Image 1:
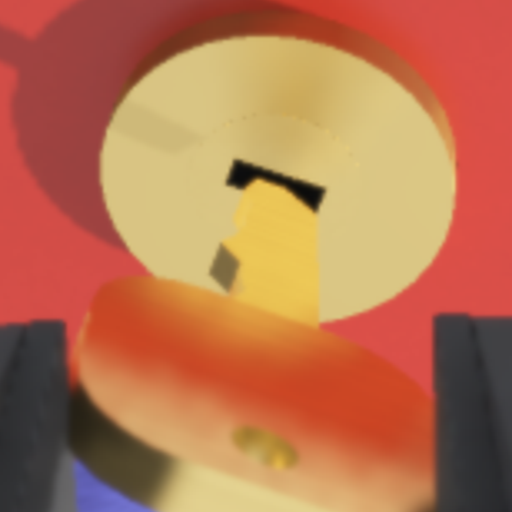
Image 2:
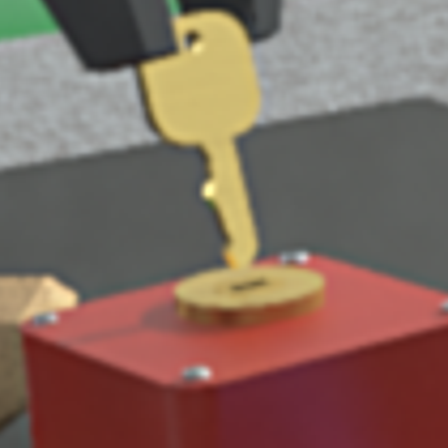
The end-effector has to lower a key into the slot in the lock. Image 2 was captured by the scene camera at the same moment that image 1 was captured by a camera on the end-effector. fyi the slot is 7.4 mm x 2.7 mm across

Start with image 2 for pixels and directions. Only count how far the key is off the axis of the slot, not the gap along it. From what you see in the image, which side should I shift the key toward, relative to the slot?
The right
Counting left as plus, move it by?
-1.2 mm
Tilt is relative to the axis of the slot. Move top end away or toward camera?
toward
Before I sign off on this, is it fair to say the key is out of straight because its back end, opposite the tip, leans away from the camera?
Yes
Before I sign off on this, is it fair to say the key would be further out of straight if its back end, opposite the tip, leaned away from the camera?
Yes
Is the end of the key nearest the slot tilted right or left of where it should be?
right
